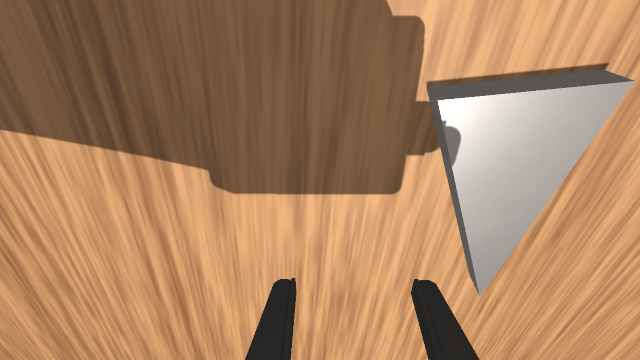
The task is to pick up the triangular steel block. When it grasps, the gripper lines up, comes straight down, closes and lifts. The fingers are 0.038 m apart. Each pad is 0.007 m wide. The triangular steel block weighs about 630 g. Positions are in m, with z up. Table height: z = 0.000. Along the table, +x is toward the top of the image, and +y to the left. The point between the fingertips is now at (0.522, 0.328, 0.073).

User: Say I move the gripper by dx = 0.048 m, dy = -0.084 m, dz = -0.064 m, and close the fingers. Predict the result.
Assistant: A finger hits the triangular steel block on the way in.
